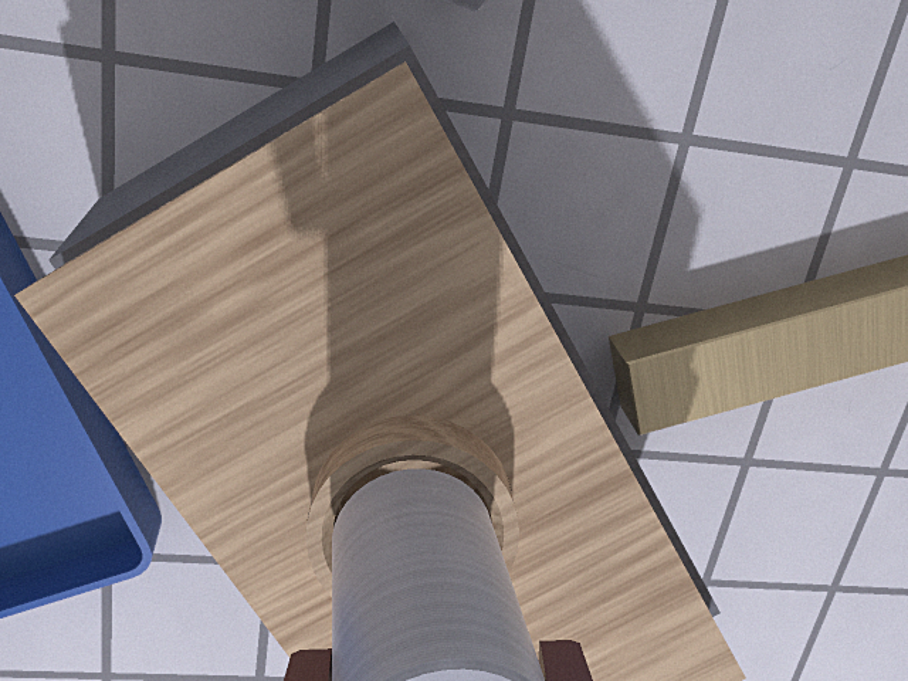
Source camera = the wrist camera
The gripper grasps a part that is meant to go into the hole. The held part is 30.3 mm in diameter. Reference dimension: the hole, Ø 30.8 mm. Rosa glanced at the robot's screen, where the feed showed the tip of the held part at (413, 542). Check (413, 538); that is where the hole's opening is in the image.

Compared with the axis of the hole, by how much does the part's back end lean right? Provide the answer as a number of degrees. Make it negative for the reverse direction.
4
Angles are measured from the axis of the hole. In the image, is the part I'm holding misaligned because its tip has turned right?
No
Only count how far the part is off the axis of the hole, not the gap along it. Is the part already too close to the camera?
Yes
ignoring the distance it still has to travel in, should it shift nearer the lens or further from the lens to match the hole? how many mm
further from the lens, 1.0 mm
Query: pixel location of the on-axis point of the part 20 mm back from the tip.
(423, 604)
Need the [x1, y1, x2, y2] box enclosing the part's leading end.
[331, 468, 492, 611]
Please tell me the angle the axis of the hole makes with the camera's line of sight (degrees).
30
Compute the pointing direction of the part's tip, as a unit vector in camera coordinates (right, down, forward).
[-0.13, -0.31, 0.94]
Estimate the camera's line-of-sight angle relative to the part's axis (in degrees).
31
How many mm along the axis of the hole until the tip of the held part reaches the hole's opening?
3.1 mm
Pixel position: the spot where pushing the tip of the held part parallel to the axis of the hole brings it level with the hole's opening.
(412, 533)
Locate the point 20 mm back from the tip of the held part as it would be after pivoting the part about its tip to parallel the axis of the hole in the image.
(414, 604)
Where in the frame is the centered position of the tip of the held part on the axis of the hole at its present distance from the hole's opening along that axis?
(413, 546)
